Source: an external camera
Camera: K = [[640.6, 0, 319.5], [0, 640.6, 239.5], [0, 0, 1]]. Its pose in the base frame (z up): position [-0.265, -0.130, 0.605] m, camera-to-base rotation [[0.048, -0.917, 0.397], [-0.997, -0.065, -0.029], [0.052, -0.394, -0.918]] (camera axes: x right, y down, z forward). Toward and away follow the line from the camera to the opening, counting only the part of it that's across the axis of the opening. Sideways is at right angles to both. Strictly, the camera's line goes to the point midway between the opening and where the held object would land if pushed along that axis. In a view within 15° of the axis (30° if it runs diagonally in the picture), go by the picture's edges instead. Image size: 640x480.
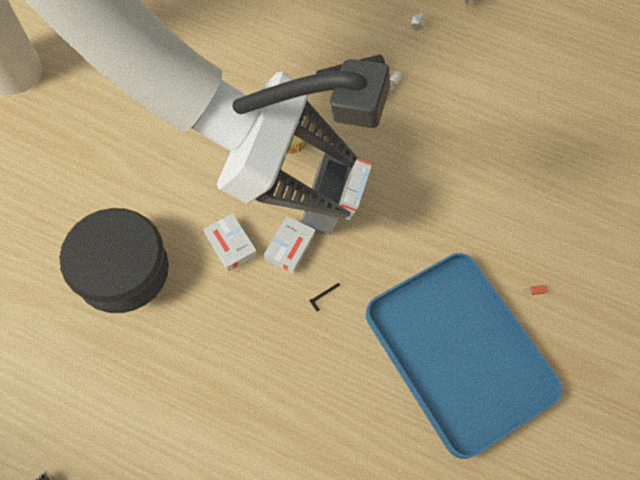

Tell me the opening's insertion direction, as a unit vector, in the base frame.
[0.03, 0.14, -0.99]
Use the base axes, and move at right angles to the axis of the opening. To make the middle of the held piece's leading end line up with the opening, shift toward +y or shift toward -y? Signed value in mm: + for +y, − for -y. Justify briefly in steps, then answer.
Move to the right ≈ -20.6 mm, along [-0.39, -0.91, -0.15]
Move away from the viewer ≈ 7.2 mm, along [0.92, -0.39, -0.03]
y: -20.6 × -0.91 + 7.2 × -0.39 = 15.9 mm
Final answer: +15.9
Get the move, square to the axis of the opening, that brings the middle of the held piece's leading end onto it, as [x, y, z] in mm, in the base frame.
[14.6, 16.0, 2.8]
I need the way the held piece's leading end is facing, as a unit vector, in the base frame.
[0.03, 0.14, -0.99]
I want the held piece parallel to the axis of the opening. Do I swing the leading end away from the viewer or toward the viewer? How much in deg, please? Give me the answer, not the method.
0 deg
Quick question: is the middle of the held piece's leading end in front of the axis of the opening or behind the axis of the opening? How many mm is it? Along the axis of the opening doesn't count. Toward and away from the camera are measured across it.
7.2 mm in front
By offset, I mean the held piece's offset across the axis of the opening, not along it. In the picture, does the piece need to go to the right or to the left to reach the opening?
It needs to go to the left.
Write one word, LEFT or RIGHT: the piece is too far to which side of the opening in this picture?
RIGHT
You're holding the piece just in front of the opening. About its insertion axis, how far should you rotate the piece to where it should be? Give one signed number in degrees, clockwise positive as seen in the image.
-2°
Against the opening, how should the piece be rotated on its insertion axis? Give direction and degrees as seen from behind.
Anticlockwise 2°
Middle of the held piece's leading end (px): (349, 196)
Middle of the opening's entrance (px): (331, 185)
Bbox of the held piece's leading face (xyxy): [335, 174, 363, 220]
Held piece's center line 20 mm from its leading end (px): (354, 188)
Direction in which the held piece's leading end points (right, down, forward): [-0.19, 0.35, 0.92]
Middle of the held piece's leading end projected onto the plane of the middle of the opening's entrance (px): (347, 200)
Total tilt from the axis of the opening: 0 deg
